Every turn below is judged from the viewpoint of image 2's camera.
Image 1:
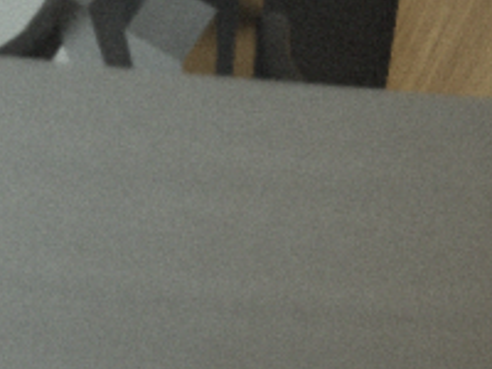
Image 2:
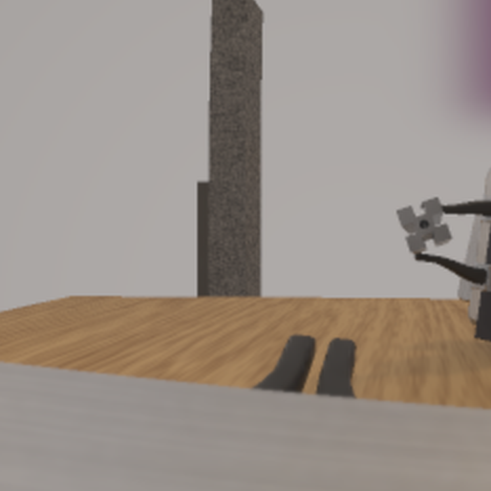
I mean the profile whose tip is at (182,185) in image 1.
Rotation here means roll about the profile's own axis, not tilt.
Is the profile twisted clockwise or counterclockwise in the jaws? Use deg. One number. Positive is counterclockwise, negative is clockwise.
27
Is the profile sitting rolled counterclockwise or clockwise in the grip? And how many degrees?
Counterclockwise, 27 degrees
